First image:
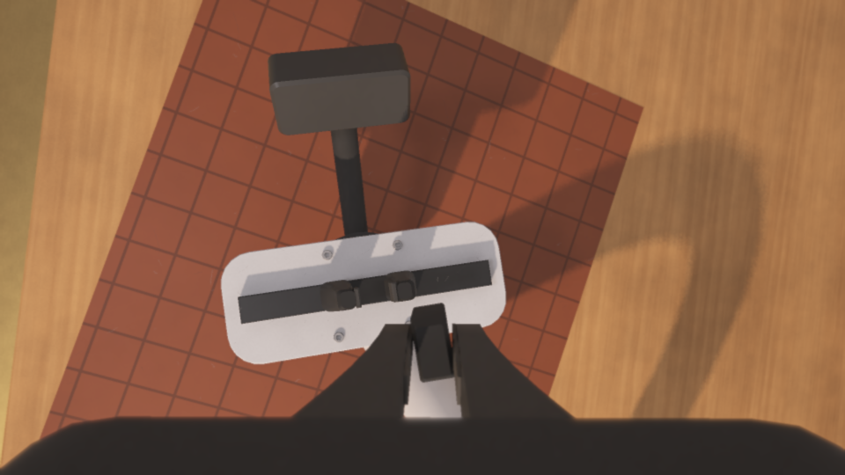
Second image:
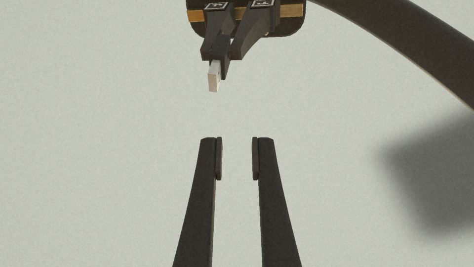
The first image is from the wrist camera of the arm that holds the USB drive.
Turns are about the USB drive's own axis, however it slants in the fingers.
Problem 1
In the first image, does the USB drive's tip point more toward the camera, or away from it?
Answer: away
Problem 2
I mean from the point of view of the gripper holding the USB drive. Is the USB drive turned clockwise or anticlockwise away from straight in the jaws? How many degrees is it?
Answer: anticlockwise, 9°
